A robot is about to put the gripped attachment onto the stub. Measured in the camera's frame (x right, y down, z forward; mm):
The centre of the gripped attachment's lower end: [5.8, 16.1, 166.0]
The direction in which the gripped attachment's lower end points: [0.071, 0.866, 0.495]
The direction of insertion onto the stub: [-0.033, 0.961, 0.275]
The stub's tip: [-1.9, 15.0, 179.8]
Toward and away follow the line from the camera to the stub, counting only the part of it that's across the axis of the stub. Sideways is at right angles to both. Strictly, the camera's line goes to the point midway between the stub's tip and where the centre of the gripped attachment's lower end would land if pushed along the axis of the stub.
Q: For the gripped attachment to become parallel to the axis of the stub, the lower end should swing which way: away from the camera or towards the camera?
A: Towards

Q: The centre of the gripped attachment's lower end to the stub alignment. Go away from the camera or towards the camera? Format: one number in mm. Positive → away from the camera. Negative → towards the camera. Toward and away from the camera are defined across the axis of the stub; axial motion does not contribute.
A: 13.4

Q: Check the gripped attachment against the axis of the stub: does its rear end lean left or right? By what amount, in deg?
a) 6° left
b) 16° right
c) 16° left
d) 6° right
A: a

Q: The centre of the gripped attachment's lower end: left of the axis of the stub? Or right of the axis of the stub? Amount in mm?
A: Right, 7.9 mm
